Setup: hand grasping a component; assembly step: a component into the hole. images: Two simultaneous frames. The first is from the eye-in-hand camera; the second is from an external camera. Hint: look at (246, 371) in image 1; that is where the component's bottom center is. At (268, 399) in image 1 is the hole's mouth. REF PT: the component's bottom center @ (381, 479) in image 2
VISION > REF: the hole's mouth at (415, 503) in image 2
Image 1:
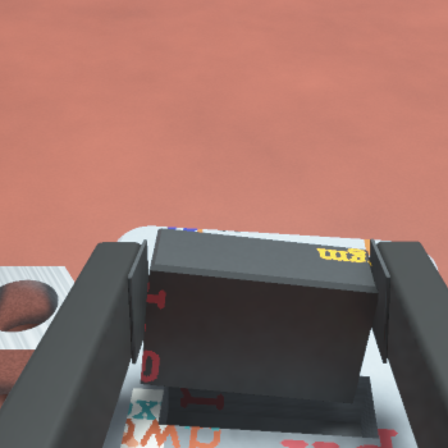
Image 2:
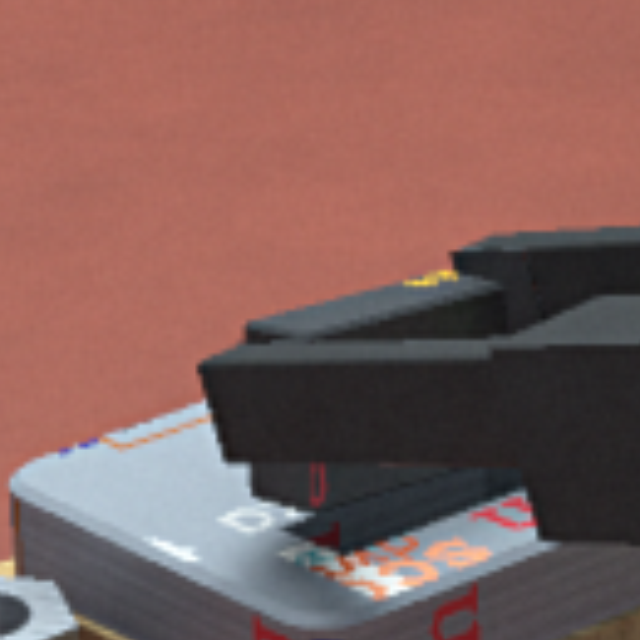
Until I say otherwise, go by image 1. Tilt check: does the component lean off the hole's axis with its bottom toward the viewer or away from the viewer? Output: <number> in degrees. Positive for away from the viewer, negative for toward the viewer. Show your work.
Bottom at (246, 371)
20 mm back along its center line: (261, 278)
If it were straight, that would be at (253, 285)
The difference has a component of 8.5 px away from the viewer
At about 4.1 px/mm, that's 8.5 / 4.1 = 2.1 mm
Its back end leans asin(2.1 / 20) = 6° that way, so its bottom points toward the viewer
Answer: -6

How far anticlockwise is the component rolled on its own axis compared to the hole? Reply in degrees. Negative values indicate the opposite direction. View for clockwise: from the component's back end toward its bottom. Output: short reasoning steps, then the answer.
Across its bottom, its midline runs from (148, 362) to (343, 381)
Matched to the hole, that would run from (149, 360) to (343, 382)
So it's rolled about 1° anticlockwise
Answer: 1

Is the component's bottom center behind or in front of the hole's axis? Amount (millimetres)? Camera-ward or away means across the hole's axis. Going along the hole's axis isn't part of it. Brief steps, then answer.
Image 1: bottom at (246, 371), hole at (268, 399)
Image 2: bottom at (381, 479), hole at (415, 503)
Let g be the gap along the axis, d the offset away from image 1's camera, and s the offset to the right in image 1
s ≈ -4.3 mm
In image 1 it looks 4.1 mm out along the axis: 0.64 g + 0.76 d + 0.02 s = 4.1
In image 2 it looks 3.3 mm out along the axis: 0.92 g + 0.31 d + 0.25 s = 3.3
Solving: g = 4.0 mm, d = 2.1 mm
Answer: behind, 2.1 mm
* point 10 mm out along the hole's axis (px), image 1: (272, 359)
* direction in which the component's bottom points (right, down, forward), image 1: [-0.12, 0.90, 0.41]
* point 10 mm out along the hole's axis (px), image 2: (414, 434)
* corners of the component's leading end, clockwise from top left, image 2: (258, 500), (447, 444), (501, 458), (311, 515)
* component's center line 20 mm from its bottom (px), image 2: (376, 333)
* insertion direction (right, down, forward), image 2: [0.04, 0.89, 0.46]
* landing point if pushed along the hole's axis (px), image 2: (381, 507)
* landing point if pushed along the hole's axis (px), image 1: (245, 388)

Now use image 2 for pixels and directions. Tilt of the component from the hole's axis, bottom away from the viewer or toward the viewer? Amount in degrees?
toward, 7 degrees

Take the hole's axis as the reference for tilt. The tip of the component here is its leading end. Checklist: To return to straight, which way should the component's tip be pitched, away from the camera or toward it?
The tip should be pitched 7° away from the camera.
